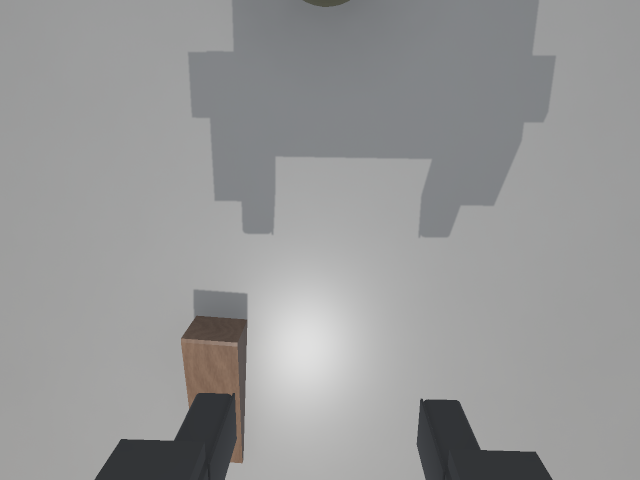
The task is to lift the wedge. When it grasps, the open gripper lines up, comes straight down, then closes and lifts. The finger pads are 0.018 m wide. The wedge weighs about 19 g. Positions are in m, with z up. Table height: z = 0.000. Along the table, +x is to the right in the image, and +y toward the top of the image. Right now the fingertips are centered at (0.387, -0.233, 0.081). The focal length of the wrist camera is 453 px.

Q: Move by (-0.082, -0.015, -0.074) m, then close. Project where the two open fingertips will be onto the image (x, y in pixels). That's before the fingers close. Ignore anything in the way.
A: (107, 346) and (226, 349)

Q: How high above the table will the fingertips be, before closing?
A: 0.007 m

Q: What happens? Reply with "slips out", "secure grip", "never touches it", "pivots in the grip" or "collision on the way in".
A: collision on the way in
